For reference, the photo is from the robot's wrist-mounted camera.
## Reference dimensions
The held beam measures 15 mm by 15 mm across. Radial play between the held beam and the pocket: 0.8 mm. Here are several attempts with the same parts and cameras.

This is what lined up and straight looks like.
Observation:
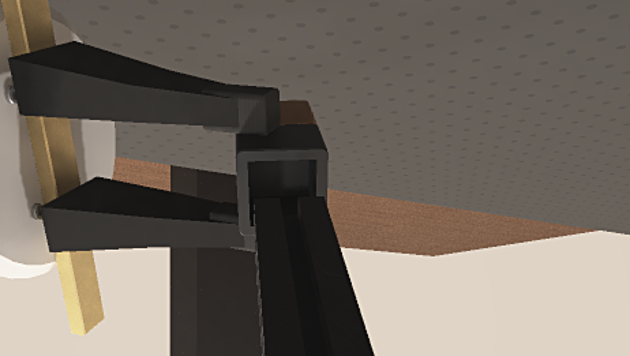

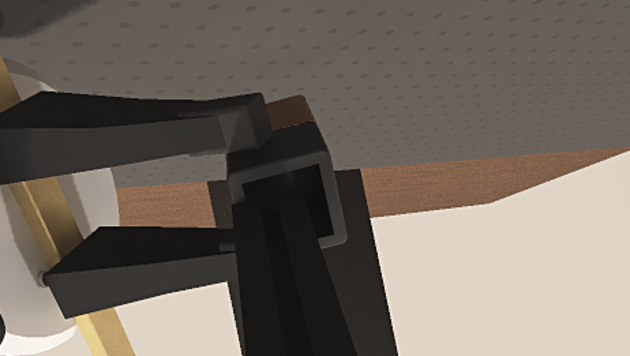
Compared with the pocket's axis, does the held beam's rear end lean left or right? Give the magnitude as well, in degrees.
1 deg right

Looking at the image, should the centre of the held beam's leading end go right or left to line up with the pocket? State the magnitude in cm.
0.4 cm right

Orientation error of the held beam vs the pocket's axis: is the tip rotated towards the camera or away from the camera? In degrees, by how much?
0 deg

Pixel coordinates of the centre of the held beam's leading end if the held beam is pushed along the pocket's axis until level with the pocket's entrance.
[274, 226]

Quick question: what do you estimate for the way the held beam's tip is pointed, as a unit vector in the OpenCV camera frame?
[-0.10, -0.53, 0.84]

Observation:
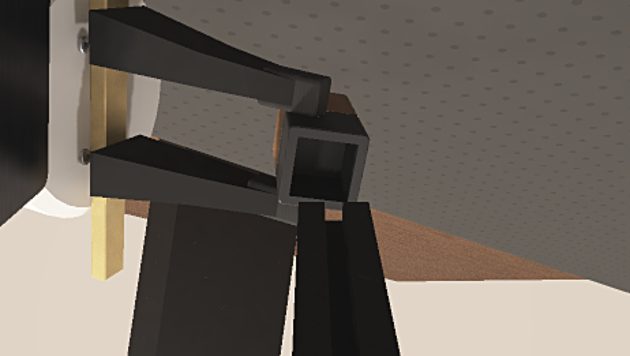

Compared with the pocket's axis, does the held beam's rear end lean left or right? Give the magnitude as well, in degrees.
4 deg left

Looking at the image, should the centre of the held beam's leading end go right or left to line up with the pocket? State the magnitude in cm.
0.2 cm right

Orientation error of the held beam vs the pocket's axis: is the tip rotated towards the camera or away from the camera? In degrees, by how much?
2 deg away

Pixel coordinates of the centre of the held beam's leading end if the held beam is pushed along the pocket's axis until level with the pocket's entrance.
[315, 169]

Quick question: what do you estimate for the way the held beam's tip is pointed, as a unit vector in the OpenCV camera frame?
[0.03, -0.52, 0.85]

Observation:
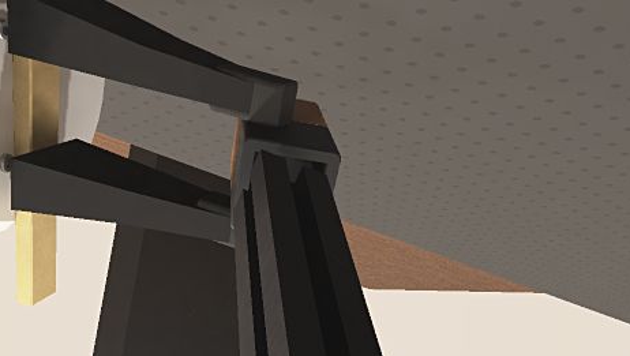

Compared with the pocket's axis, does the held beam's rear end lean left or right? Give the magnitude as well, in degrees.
0 deg

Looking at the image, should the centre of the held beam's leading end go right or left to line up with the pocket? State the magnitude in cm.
0.1 cm right

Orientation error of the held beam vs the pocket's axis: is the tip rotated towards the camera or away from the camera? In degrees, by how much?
6 deg towards

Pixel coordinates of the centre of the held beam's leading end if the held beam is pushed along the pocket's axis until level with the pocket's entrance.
[276, 174]

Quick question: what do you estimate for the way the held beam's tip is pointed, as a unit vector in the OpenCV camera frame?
[-0.08, -0.61, 0.79]
